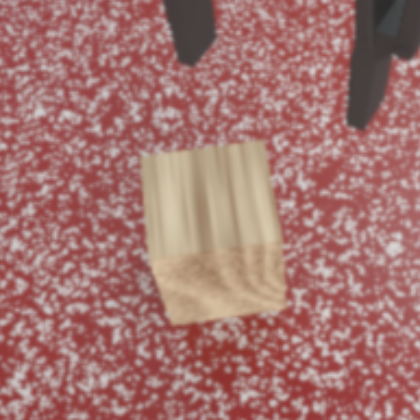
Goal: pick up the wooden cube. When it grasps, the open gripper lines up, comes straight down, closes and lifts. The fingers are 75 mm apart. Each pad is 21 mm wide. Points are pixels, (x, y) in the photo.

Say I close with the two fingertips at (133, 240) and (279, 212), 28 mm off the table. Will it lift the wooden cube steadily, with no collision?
Yes.
